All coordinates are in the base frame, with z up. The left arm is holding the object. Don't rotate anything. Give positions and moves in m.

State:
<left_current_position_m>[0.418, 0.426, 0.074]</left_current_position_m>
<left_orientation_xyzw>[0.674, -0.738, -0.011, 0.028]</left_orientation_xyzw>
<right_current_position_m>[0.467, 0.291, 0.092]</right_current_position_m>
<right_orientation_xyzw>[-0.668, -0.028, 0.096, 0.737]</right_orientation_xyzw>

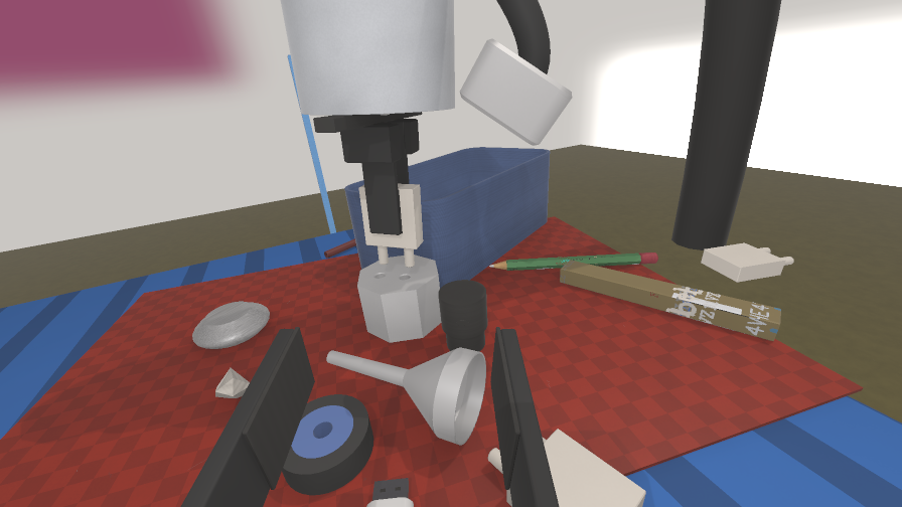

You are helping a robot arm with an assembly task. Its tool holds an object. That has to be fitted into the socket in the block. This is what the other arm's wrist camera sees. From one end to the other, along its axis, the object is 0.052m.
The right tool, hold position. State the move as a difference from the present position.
[0.000, 0.000, 0.000]
